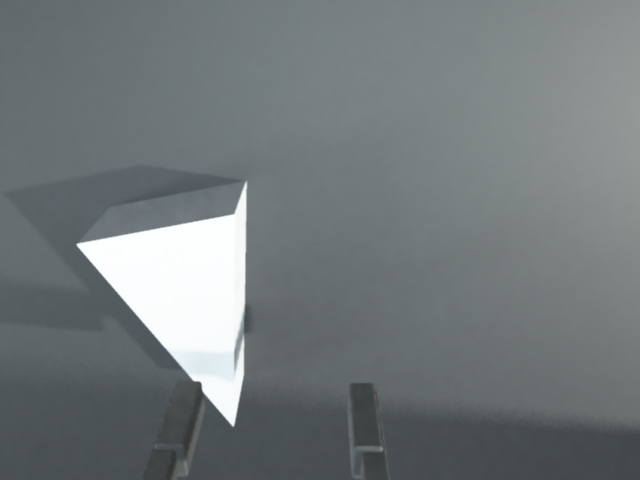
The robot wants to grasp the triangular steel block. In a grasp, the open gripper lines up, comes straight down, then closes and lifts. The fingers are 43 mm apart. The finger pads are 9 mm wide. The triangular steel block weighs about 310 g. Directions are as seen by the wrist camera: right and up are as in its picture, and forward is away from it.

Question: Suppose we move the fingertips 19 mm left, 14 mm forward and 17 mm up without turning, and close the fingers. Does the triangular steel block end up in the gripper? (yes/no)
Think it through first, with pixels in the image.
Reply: Open fingertips: (156, 329) and (288, 331)
Their height above the table: 11 mm
Way in: clear.
The fingers overlap it by 13 mm from their tips.
Width at the pads: 21 mm
Once gripped, the pads press on it about 15° from head-on.
Weight: about 310 g
Center of mass: (194, 283), 19 mm horizontally from the middle of where it's gripped
The pads can hold that.
Answer: yes
